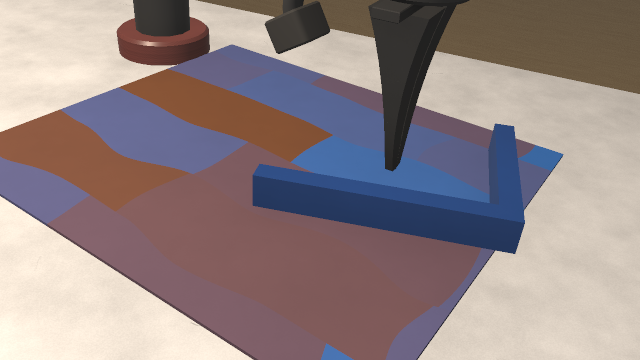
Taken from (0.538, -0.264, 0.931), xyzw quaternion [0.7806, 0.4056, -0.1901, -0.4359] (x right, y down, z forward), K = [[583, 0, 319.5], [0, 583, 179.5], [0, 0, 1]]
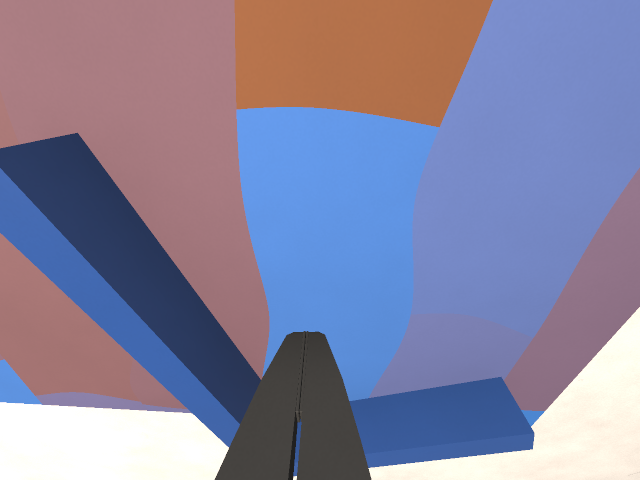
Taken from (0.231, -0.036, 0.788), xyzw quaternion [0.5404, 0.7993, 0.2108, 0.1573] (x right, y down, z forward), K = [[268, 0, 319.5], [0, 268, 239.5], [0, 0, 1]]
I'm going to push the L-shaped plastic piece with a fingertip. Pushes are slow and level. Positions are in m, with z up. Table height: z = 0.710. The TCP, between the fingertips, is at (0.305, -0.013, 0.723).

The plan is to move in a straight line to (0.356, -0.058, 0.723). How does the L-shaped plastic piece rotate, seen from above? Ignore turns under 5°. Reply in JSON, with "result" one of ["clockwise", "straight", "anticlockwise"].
{"result": "anticlockwise"}

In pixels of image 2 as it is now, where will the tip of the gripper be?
(163, 383)

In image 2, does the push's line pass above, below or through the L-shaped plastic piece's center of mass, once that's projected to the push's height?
Above it
